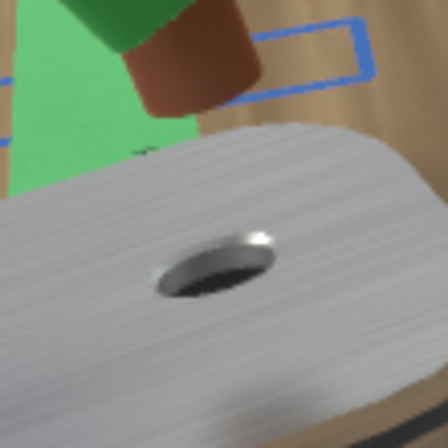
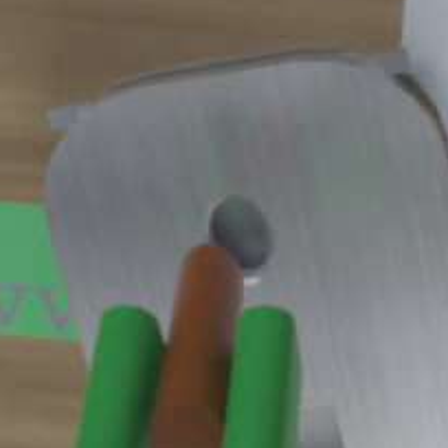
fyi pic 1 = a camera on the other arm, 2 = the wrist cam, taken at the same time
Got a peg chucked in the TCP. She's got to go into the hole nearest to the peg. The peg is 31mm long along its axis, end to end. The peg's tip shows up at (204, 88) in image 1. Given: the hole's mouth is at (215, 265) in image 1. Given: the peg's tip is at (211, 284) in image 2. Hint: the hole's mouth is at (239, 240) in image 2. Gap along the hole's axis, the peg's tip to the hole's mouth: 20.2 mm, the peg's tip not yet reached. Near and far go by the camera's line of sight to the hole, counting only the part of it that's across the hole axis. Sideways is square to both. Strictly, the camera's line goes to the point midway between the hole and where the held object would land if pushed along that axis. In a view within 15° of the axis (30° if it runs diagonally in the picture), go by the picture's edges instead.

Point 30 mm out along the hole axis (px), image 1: (157, 9)
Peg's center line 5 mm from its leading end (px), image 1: (187, 48)
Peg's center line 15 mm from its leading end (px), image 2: (201, 357)
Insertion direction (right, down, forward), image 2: [0.00, -0.36, 0.93]
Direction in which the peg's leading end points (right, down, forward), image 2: [-0.08, -0.49, 0.87]
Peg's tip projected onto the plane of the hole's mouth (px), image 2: (234, 223)
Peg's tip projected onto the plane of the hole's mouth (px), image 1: (241, 255)
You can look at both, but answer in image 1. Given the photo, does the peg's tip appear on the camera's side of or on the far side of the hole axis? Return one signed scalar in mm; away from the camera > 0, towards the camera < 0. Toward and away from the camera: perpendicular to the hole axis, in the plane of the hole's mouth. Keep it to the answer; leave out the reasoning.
+0.7
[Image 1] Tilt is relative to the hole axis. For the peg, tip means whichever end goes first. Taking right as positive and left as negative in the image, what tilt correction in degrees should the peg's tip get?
-9°
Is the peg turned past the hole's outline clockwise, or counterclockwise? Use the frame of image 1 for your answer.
clockwise
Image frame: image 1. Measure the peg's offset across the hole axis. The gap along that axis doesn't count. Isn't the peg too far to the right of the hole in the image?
Yes
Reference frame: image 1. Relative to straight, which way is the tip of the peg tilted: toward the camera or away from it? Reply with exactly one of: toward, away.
away
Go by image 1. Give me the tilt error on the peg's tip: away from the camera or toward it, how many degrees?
Away from the camera, 5°
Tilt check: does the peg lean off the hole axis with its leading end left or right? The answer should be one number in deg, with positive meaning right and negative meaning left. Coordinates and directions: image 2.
-7
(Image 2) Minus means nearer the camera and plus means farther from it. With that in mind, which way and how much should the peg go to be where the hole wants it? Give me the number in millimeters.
+2.3 mm
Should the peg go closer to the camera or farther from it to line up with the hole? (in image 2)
Farther
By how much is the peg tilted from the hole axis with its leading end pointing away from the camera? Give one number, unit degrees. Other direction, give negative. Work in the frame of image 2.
-7
